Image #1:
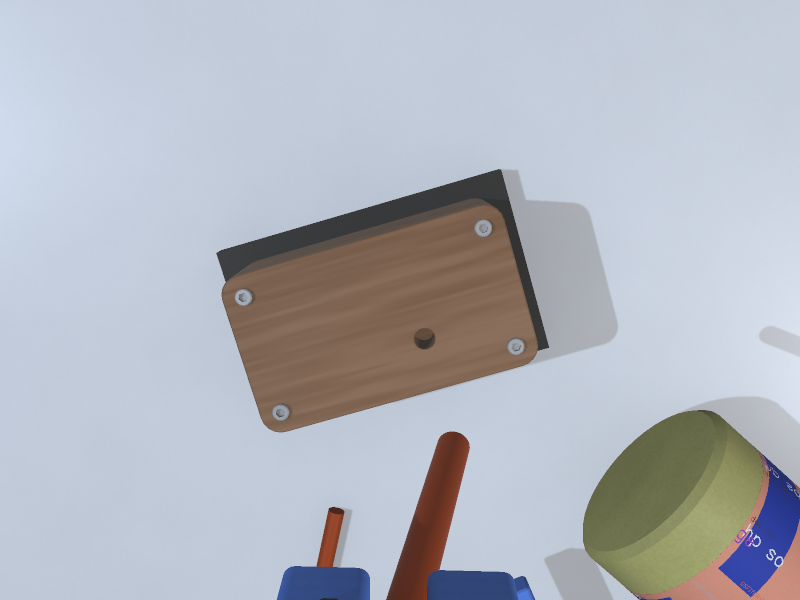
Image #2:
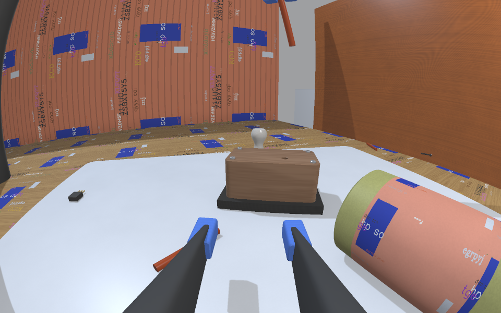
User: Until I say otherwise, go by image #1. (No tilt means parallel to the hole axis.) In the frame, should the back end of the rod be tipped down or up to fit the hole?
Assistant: up
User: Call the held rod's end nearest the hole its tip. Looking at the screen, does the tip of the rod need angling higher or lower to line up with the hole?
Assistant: Lower
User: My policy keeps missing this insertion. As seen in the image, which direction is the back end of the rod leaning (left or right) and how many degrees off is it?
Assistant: Left, 10.5 degrees
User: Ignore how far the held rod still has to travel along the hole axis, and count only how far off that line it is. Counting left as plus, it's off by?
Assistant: -2.8 mm
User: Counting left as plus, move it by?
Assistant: 2.8 mm
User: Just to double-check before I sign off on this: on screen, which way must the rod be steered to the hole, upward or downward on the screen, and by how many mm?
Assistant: Downward, 2.0 mm
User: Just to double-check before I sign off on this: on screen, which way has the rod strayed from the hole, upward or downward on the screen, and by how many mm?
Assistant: Upward, 2.0 mm
